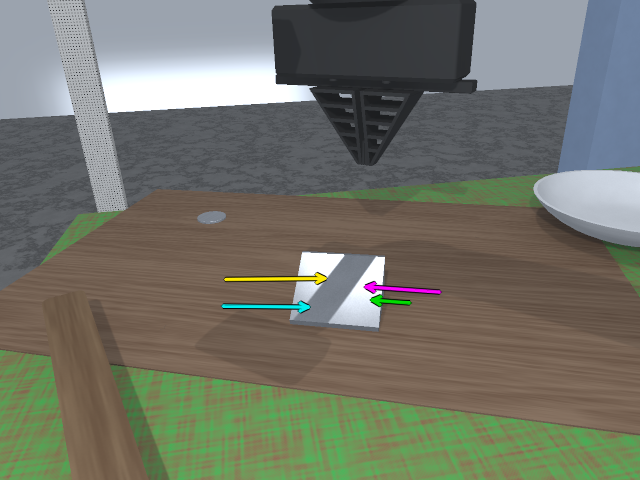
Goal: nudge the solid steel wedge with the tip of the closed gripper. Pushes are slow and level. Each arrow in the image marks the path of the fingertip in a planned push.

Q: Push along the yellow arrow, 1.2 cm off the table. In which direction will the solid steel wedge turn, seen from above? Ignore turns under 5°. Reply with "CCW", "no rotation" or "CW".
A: CW
